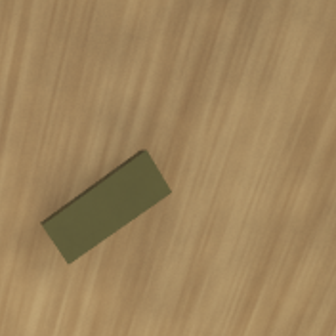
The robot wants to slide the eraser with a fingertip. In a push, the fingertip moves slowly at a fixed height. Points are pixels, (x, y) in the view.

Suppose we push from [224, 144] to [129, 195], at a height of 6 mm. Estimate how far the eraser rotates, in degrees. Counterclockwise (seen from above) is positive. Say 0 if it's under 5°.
0
